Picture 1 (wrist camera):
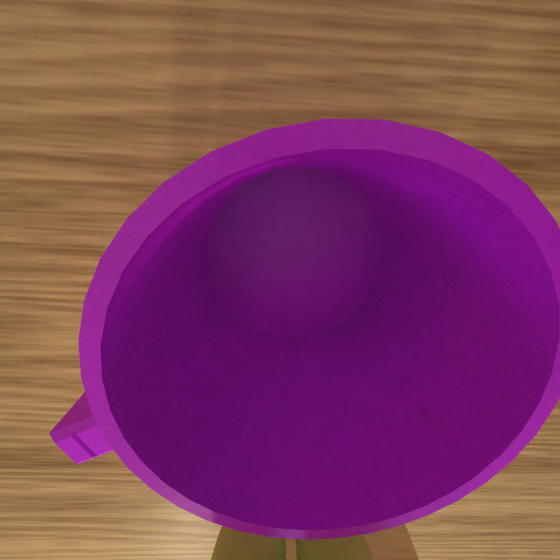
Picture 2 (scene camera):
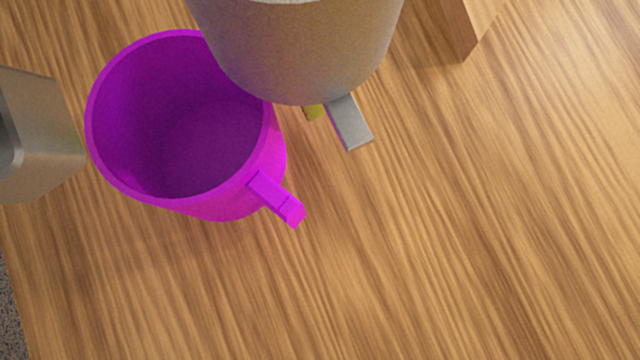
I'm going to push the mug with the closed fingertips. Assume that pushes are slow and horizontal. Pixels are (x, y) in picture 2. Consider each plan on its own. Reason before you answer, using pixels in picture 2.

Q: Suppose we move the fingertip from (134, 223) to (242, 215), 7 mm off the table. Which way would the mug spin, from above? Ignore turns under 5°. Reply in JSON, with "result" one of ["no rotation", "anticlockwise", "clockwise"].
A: Center of mass: (215, 149)
Looking along the push, its line passes 37 mm right of the center of mass.
Pushing on the right turns it counterclockwise.
Answer: {"result": "anticlockwise"}

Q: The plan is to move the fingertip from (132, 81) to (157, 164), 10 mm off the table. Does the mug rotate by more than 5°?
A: Center of mass: (215, 149)
Looking along the push, its line passes 44 mm right of the center of mass.
Pushing on the right turns it counterclockwise.
Answer: Yes

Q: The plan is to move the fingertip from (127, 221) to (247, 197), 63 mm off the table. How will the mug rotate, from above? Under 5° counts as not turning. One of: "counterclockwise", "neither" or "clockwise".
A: Center of mass: (215, 149)
Looking along the push, its line passes 37 mm right of the center of mass.
Pushing on the right turns it counterclockwise.
Answer: counterclockwise
